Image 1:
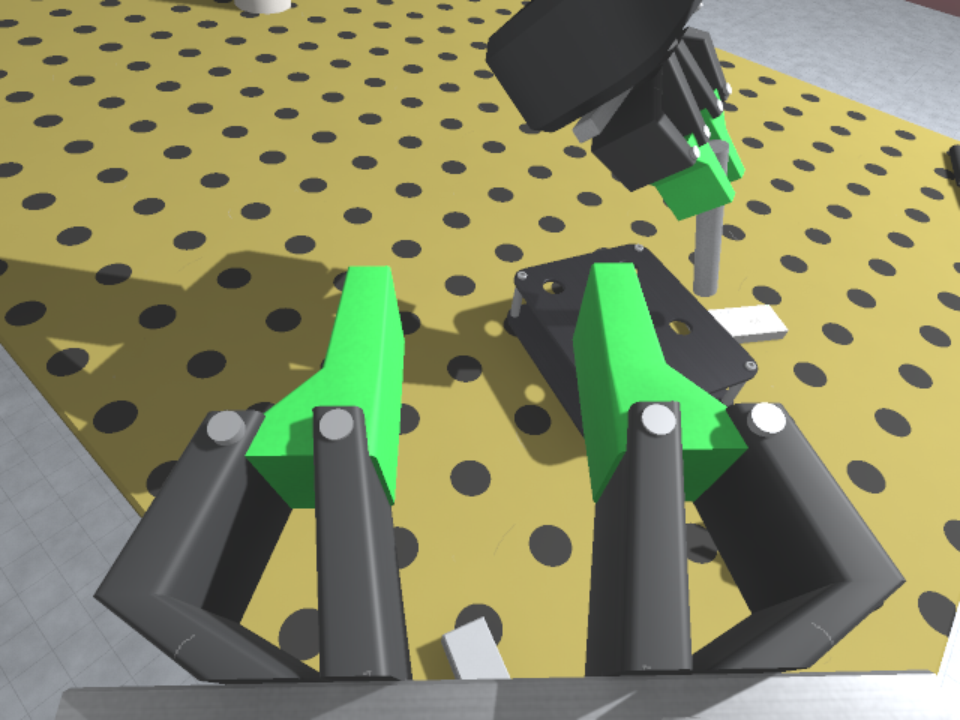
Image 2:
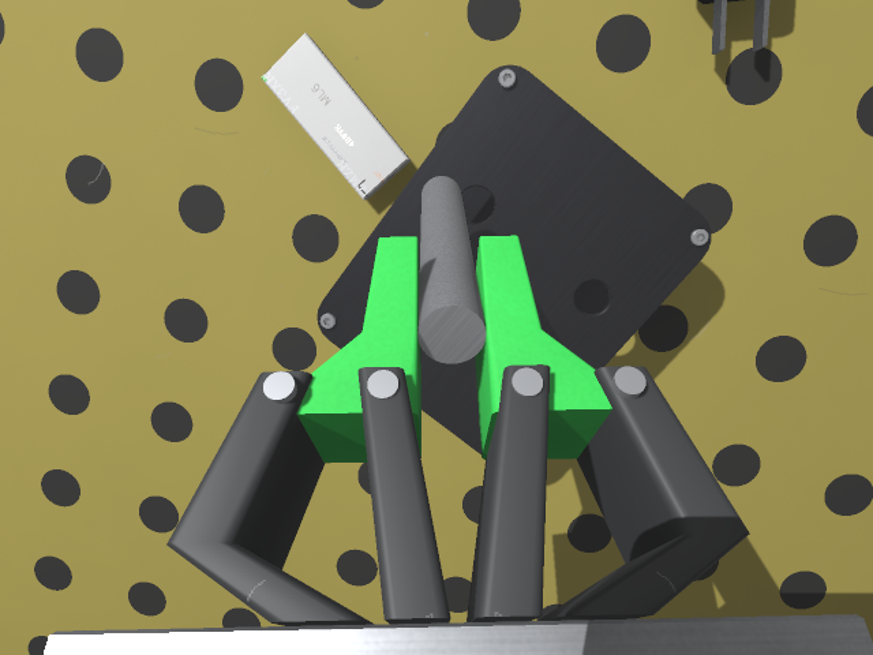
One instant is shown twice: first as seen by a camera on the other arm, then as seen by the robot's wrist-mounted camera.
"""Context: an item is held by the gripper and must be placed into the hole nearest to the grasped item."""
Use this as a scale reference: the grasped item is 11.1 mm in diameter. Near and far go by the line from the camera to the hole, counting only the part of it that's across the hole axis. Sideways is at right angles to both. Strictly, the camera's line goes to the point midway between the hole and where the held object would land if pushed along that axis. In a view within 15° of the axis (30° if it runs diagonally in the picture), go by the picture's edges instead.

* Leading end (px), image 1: (705, 289)
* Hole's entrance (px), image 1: (681, 326)
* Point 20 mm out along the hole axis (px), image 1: (695, 296)
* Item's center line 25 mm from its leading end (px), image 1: (707, 247)
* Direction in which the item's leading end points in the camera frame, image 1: [0.22, 0.68, 0.70]
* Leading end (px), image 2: (441, 195)
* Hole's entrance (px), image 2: (476, 205)
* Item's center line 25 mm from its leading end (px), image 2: (443, 227)
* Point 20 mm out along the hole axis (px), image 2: (475, 206)
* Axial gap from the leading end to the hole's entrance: 1.88 cm
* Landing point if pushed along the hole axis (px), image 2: (445, 195)
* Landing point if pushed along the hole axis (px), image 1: (691, 317)
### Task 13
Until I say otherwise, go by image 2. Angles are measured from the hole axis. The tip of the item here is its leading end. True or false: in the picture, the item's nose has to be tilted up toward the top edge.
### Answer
False
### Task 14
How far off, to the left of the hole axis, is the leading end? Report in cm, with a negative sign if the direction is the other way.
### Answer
+0.95
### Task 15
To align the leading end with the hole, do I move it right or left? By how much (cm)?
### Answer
0.95 cm right
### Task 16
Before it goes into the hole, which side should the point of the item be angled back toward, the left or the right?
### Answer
It should be angled back toward the right.
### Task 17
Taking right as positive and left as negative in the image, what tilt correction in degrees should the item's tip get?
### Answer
5°
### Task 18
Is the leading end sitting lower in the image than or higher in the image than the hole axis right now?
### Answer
Higher
